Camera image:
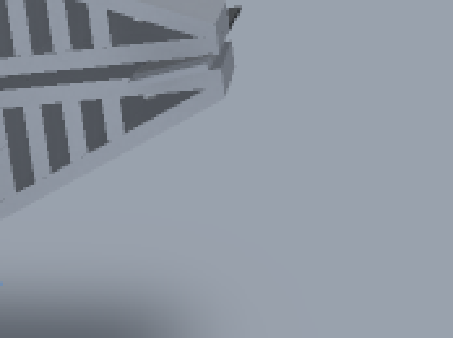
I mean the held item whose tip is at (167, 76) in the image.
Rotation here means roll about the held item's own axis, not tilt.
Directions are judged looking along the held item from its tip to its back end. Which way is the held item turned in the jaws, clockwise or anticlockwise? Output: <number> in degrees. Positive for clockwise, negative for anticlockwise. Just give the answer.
-8
